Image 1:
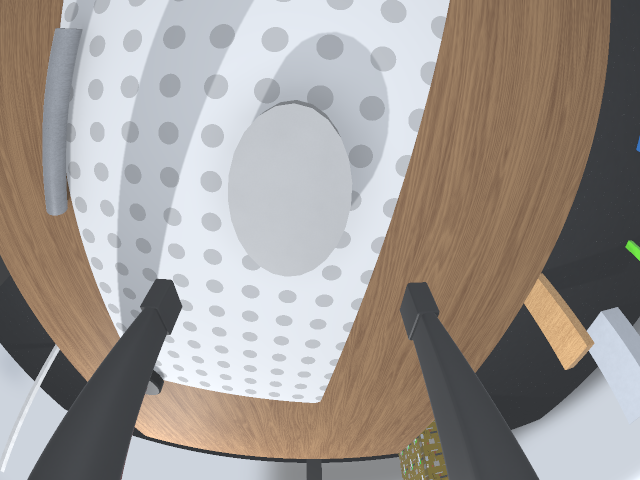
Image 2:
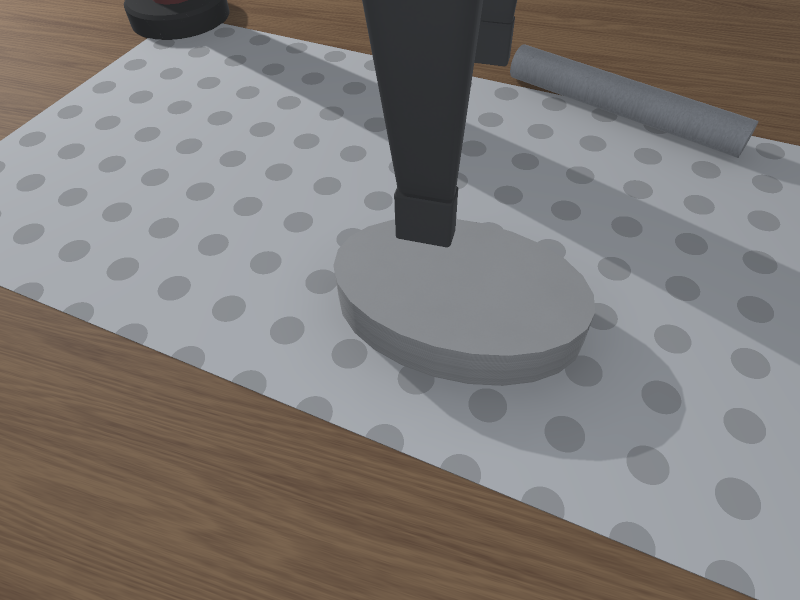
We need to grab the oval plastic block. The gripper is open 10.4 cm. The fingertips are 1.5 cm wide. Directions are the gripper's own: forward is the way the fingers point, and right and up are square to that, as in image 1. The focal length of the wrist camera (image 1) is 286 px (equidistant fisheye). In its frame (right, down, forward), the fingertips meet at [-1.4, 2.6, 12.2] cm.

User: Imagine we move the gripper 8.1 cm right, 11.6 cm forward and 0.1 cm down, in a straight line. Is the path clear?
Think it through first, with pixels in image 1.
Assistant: Path of the gripper's tip: [287, 298] to [398, 195]
Height above the table: 11.7 cm to 0.1 cm
After 11.0 cm, a finger hits the oval plastic block at [311, 197].
Answer: No
